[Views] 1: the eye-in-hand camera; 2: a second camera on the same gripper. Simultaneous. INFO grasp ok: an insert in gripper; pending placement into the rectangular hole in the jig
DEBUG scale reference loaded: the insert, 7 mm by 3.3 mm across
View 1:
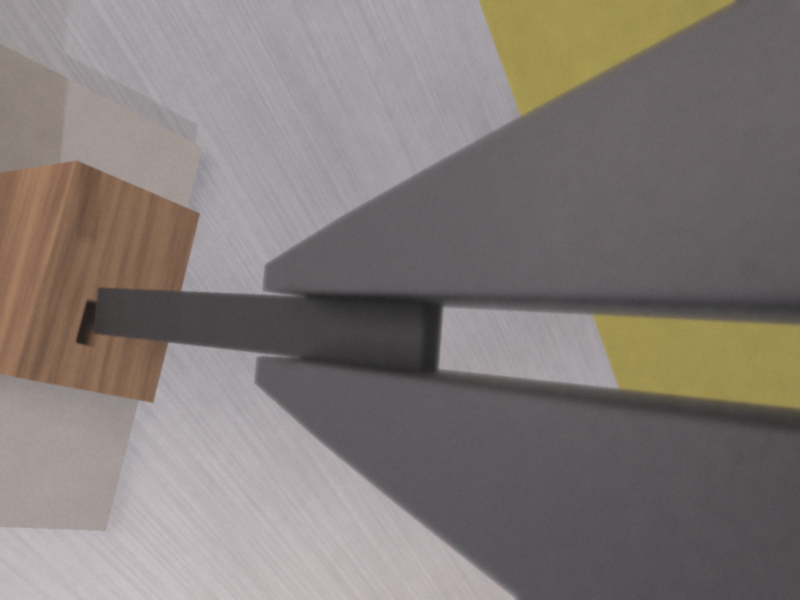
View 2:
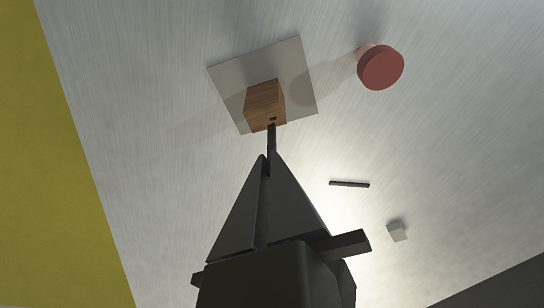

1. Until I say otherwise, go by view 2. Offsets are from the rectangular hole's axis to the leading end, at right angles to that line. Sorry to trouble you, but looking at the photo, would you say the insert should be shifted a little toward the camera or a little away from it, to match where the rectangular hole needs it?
toward
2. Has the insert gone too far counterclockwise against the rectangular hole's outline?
Yes
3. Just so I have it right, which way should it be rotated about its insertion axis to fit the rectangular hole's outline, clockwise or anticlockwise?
Clockwise
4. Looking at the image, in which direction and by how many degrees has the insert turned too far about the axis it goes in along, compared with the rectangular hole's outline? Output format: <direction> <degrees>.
counterclockwise 10
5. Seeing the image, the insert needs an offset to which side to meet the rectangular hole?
The right
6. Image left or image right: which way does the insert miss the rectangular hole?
Image left
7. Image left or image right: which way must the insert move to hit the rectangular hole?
Image right
